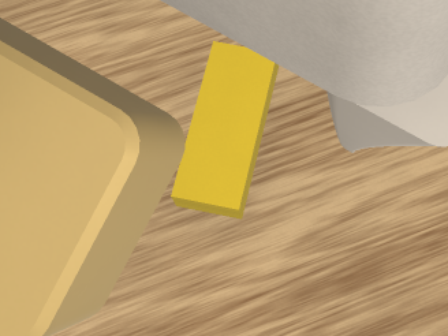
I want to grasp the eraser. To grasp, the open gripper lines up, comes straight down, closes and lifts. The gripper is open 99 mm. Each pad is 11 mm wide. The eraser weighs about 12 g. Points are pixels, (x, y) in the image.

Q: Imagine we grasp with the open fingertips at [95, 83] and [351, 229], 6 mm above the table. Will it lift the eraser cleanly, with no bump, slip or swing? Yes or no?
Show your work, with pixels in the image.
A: Way in: clear.
The fingers overlap it by 6 mm from their tips.
Width at the pads: 27 mm
Once gripped, the pads press on it head-on.
Weight: about 12 g
Center of mass: [227, 128], 9 mm horizontally from the middle of where it's gripped
The pads can hold that.
Answer: Yes
